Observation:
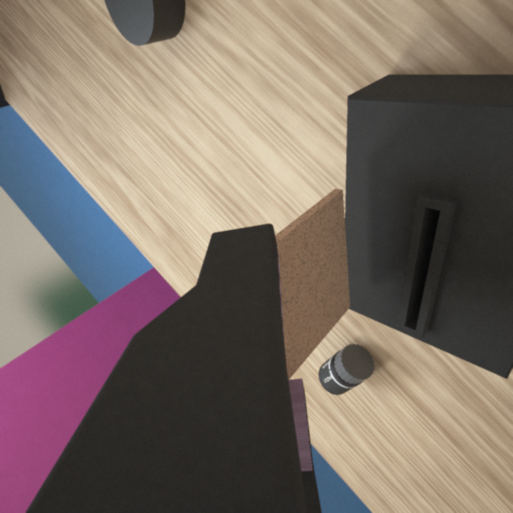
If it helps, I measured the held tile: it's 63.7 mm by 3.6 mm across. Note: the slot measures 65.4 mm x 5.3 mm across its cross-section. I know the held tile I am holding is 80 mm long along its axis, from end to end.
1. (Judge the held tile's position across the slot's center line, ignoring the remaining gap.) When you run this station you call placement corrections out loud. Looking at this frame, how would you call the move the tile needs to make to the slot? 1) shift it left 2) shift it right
2

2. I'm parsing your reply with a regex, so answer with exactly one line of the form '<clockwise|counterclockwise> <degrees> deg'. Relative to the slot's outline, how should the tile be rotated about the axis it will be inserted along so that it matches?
clockwise 5 deg

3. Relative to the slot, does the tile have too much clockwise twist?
No.

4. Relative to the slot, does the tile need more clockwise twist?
Yes.
